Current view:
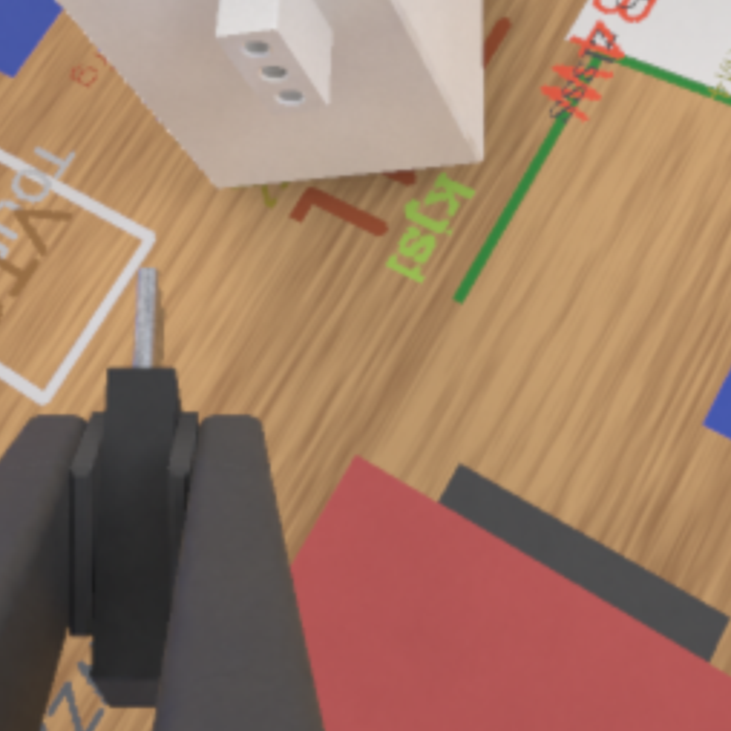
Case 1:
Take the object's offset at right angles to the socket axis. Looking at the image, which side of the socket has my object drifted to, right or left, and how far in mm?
Left, 10.0 mm
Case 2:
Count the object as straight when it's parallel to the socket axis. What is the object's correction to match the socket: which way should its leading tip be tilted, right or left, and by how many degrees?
Right, 3.9 degrees
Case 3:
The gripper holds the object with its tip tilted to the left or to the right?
The tip is tilted to the left.
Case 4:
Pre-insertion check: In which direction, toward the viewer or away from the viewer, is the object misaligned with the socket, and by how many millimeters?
Away from the viewer, 2.5 mm
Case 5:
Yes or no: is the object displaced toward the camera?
No
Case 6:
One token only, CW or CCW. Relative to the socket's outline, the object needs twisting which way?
CCW
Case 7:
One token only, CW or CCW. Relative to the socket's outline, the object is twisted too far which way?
CW
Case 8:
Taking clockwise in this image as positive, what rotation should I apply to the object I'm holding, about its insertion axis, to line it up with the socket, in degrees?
-20.2°
